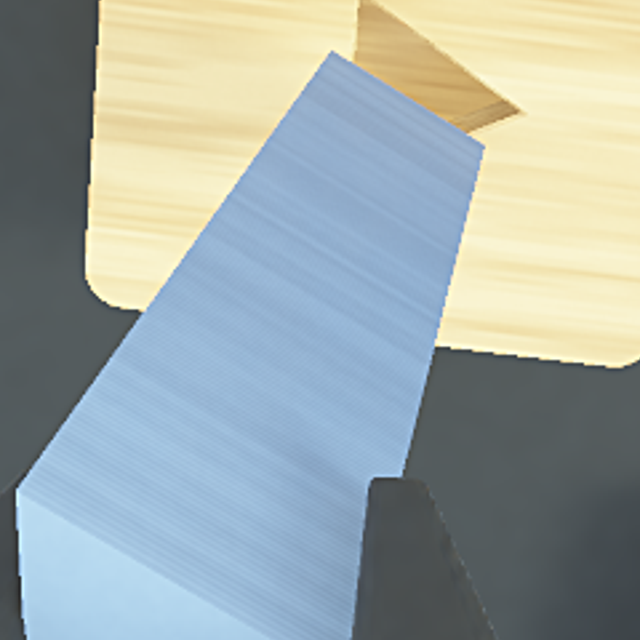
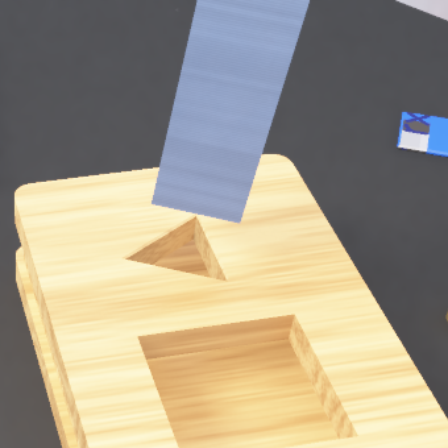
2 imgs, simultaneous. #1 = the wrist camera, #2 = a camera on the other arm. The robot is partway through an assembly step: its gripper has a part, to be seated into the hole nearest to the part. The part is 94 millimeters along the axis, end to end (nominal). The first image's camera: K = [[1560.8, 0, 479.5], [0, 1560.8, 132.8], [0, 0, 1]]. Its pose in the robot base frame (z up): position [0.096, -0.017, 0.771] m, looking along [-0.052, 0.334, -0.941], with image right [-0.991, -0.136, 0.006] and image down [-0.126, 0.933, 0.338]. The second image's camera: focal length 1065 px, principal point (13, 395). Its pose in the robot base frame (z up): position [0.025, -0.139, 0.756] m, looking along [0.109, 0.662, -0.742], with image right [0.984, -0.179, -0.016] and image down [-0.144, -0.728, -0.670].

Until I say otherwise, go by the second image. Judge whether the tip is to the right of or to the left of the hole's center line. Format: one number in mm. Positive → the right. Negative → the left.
+1.9
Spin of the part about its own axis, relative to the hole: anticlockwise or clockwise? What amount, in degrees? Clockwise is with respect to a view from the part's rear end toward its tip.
6° anticlockwise
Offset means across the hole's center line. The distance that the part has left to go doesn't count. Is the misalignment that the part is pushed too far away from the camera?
Yes
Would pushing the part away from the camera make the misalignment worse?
Yes
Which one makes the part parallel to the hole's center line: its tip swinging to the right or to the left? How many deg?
6° right
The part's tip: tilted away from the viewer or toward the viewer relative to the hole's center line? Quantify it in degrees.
0°
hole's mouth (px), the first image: (406, 98)
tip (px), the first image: (382, 139)
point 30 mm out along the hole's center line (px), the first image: (394, 193)
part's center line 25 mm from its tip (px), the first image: (345, 216)
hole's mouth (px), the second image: (183, 250)
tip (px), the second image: (198, 198)
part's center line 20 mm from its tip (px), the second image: (219, 122)
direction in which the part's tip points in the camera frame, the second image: [-0.08, 0.65, 0.75]
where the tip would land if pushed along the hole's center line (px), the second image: (191, 248)
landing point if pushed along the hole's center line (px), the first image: (388, 98)
